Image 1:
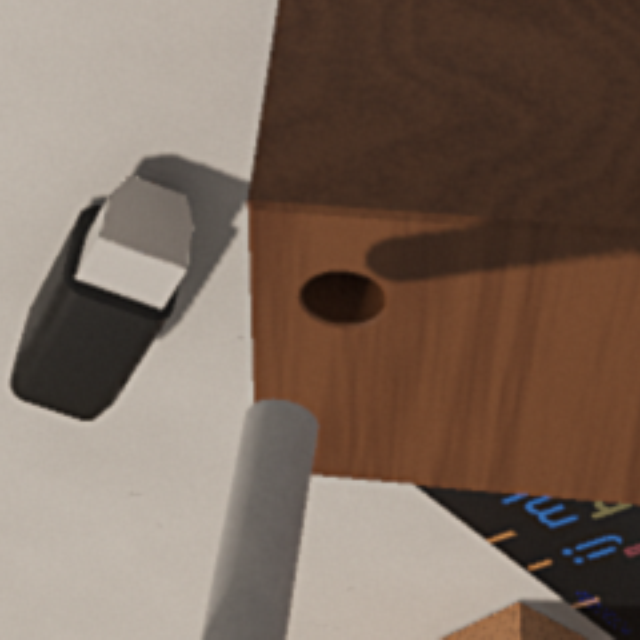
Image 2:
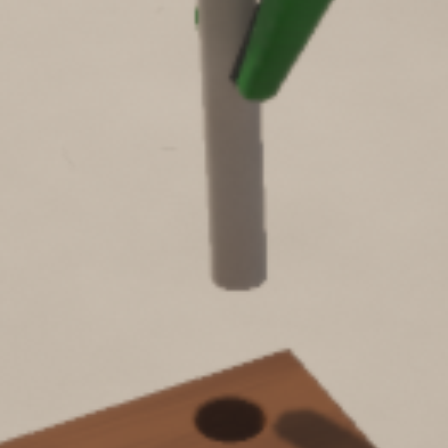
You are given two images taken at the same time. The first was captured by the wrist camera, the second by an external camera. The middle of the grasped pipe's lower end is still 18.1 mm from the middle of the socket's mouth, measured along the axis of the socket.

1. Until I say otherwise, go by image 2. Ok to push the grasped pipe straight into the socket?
Not yet. Tilt the grasped pipe's back end 3.0 degrees toward the camera, pivoting on its tip. Shift the grasped pipe 1 mm left and 6 mm toward the camera. Then push it straight in.
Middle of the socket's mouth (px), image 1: x=343, y=300
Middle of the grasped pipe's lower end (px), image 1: x=281, y=422
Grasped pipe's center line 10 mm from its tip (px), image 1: x=264, y=519
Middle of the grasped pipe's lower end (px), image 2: x=239, y=275
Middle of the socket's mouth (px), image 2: x=230, y=418
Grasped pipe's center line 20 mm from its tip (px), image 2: x=233, y=139
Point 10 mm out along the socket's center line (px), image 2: x=229, y=356
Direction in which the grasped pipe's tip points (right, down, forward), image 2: [-0.01, 0.79, 0.61]
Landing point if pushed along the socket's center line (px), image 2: x=241, y=388
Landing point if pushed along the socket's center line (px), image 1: x=297, y=271
